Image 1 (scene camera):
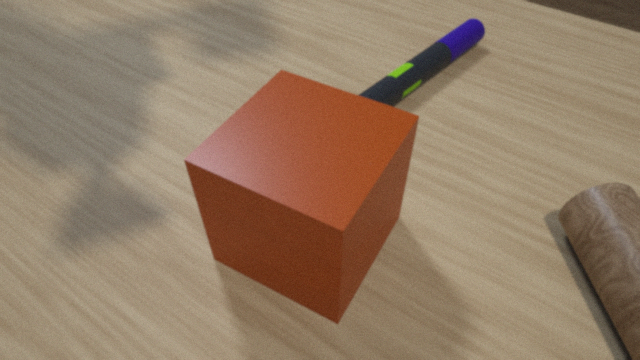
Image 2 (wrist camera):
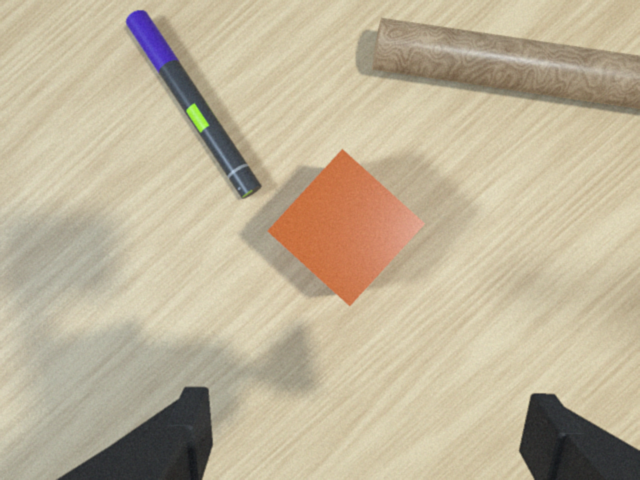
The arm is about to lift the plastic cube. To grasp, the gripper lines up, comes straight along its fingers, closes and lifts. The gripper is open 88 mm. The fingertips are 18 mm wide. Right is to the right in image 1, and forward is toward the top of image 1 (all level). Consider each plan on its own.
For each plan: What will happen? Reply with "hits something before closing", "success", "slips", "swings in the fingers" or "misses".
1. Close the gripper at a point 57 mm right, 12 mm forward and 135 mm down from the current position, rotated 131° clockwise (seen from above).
success
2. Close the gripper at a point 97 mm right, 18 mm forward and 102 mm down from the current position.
misses
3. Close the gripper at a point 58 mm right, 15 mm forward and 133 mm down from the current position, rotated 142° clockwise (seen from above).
success
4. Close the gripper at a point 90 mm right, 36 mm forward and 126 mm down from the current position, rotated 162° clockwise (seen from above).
slips
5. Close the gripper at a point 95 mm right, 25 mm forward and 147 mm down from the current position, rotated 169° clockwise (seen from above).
slips
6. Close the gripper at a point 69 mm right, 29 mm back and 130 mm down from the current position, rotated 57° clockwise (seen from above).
hits something before closing
